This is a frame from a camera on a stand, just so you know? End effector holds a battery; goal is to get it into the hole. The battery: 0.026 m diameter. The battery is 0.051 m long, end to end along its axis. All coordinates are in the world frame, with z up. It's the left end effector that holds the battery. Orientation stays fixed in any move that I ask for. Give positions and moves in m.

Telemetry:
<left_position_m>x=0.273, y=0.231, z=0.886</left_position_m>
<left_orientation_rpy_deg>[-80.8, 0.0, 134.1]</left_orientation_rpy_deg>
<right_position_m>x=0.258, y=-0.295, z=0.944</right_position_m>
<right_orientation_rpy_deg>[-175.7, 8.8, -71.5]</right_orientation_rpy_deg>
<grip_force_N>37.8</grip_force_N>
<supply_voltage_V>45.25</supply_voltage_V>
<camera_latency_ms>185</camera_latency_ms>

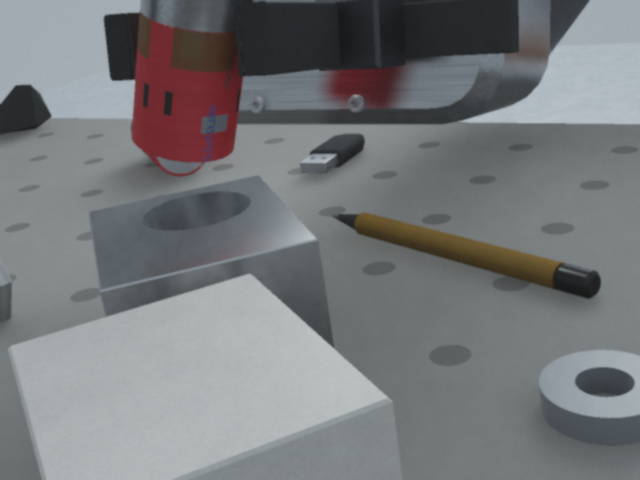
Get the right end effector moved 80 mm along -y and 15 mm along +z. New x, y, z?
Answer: x=0.258, y=-0.375, z=0.959
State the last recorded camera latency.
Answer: 185 ms
